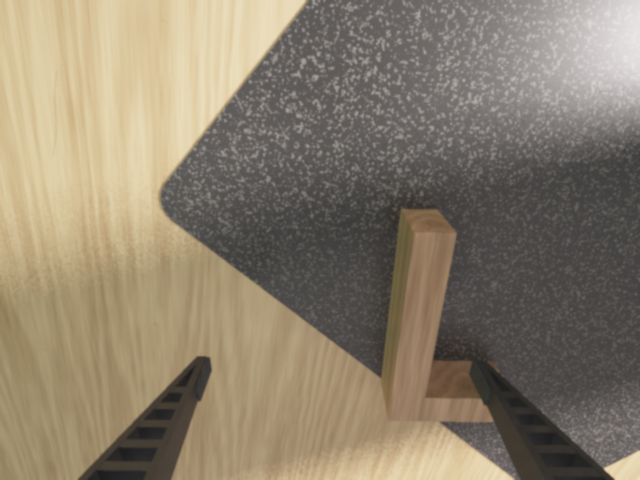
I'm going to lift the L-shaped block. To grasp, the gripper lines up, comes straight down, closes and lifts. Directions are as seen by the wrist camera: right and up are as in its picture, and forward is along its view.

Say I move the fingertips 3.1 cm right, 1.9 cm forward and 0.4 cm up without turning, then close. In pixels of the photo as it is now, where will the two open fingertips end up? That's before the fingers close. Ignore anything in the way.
(292, 339) and (520, 342)

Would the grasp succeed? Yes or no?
Yes
